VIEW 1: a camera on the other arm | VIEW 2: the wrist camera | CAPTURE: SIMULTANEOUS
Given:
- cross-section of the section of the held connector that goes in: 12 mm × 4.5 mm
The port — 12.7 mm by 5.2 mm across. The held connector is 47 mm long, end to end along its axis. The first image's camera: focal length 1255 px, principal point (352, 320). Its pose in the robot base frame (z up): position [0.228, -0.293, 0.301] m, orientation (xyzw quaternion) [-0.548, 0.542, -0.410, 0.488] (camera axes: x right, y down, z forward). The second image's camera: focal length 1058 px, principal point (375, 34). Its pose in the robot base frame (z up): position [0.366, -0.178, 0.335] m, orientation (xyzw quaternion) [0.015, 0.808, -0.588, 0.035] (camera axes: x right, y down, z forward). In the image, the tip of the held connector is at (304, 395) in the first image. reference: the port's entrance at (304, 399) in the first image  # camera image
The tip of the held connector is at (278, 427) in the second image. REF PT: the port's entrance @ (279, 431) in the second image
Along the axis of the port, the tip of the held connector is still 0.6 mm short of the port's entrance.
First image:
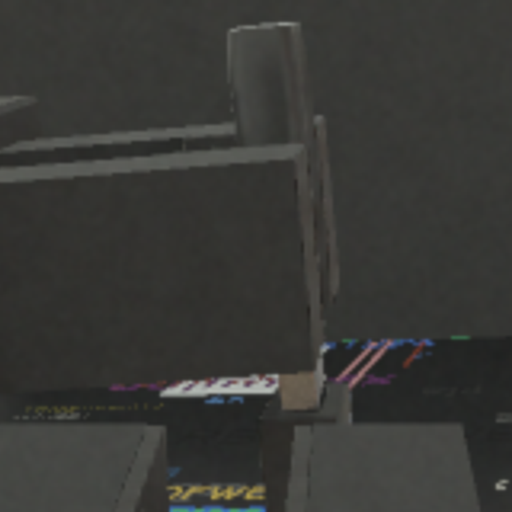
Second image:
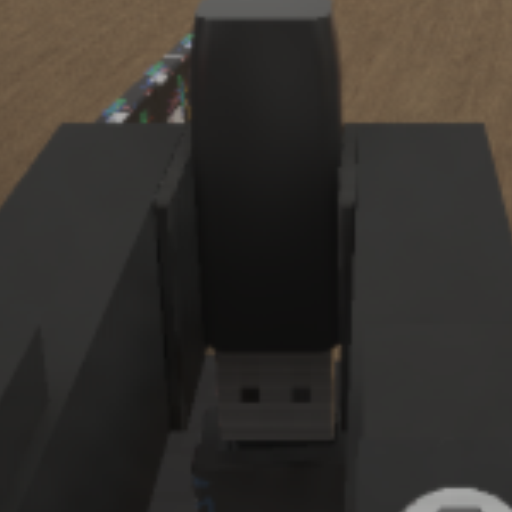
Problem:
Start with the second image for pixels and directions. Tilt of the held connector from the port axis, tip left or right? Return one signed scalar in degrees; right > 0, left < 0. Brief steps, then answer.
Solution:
Tip at (278, 427)
30 mm back along its center line: (270, 170)
If it were straight, that would be at (247, 170)
The difference has a component of 22.2 px right
At about 10.31 px/mm, that's 22.2 / 10.31 = 2.2 mm
Its top leans asin(2.2 / 30) = 4° that way, so its tip points left
=> -4
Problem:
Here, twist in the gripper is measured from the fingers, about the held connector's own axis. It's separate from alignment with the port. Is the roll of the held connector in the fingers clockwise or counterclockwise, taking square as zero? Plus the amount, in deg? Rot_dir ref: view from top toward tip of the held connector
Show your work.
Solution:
Across its tip, its midline runs from (222, 427) to (335, 427)
Square in the fingers, that would run from (222, 427) to (335, 427)
So it's rolled about 0°
=> 0°
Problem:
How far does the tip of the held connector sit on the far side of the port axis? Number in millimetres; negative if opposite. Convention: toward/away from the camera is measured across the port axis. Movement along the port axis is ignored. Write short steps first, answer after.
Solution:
The second image: tip at (278, 427), port at (279, 431)
The first image: tip at (304, 395), port at (304, 399)
Let g be the gap along the axis, d the offset away from the second image's camera, and s the offset to the right in the second image
s ≈ 0.0 mm
In the second image it looks 0.4 mm out along the axis: 0.79 g + 0.61 d = 0.4
In the first image it looks -0.1 mm across the axis (right is positive): 1.0 d + 0.05 s = -0.1
Solving: g = 0.6 mm, d = -0.1 mm
=> -0.1
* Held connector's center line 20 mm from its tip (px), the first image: (288, 244)
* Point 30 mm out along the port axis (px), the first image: (284, 167)
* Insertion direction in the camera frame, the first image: [0.08, 0.98, 0.19]
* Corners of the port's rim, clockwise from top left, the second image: (223, 418), (339, 412), (336, 444), (216, 450)
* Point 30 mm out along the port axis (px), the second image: (248, 175)
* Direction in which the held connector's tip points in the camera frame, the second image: [0.00, 0.95, 0.31]
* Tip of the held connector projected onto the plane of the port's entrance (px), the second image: (279, 431)
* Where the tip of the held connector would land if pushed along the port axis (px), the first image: (304, 400)
